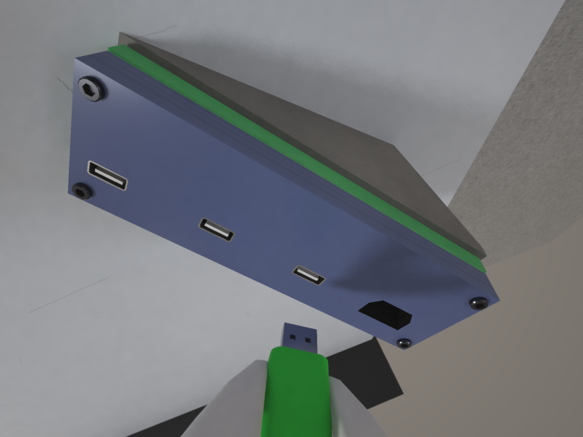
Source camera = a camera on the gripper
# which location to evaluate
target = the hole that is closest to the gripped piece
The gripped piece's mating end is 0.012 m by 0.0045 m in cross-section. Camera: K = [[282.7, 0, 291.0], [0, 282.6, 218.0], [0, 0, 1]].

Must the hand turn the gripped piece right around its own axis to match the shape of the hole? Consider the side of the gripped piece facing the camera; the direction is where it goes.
Yes

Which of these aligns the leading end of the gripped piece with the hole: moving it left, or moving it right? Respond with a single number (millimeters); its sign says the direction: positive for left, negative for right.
-1.4

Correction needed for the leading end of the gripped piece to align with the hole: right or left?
Right

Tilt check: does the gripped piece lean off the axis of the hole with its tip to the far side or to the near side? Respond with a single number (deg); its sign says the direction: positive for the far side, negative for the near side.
+11

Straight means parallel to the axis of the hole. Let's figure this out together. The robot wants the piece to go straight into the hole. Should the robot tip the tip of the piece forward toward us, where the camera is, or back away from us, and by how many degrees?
Forward toward us, 11 degrees.

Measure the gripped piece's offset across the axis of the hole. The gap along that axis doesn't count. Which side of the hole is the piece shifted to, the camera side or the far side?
The far side, 4.3 mm.

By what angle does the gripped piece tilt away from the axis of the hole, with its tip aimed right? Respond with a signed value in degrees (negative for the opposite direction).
-3

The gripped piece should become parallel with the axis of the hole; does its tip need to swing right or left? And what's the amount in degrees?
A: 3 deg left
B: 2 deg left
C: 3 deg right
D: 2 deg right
C

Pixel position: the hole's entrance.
(308, 275)

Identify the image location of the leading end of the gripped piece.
(299, 329)

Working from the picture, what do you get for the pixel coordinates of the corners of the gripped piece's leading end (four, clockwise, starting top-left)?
(284, 321), (317, 328), (313, 337), (281, 330)

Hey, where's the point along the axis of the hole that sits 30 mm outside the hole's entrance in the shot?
(301, 345)

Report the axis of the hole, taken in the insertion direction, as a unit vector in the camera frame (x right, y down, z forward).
[0.13, -0.61, 0.78]

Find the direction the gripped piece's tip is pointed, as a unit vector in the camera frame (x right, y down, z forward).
[0.06, -0.45, 0.89]

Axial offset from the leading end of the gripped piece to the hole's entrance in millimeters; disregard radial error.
21.9 mm

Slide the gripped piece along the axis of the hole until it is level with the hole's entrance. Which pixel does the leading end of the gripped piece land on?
(304, 281)
